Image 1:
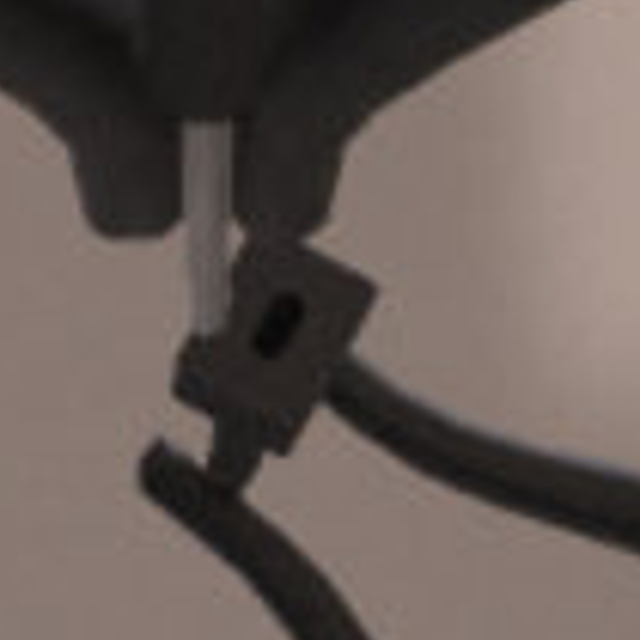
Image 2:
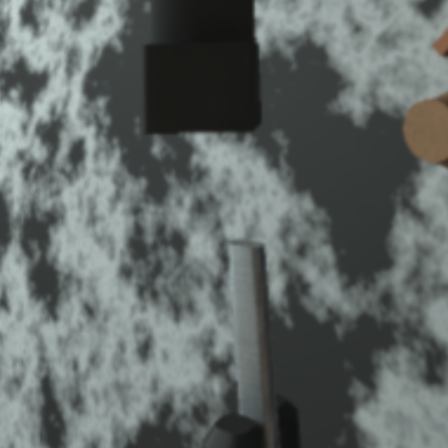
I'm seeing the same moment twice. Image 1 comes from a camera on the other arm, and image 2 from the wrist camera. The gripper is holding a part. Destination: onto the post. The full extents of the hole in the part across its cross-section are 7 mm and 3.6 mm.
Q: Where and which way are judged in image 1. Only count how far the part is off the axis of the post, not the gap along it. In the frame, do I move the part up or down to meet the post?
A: down

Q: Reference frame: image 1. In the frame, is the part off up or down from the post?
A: up

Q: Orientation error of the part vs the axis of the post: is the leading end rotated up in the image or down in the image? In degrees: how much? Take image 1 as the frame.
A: 1° up

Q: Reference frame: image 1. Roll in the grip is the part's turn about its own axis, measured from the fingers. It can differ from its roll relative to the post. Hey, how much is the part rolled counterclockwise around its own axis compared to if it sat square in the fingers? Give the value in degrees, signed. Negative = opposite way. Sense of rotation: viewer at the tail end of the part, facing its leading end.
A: -10

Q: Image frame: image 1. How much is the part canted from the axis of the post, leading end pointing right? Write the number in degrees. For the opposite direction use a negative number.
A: 2

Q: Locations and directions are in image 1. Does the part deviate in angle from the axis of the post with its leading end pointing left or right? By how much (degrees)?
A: 2° right

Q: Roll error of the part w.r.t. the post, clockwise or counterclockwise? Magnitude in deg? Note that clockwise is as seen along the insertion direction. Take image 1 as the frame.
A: 30° counterclockwise
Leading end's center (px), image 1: [277, 325]
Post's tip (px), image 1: [207, 296]
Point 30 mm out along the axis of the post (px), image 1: [208, 368]
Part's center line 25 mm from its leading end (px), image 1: [260, 381]
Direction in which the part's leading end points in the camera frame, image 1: [0.04, -0.17, -0.98]
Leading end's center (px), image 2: [204, 128]
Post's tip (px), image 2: [246, 243]
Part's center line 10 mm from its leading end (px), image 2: [203, 64]
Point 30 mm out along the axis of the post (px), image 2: [233, 52]
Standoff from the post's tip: 18 mm
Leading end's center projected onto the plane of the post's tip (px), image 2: [212, 253]
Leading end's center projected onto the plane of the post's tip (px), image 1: [285, 276]
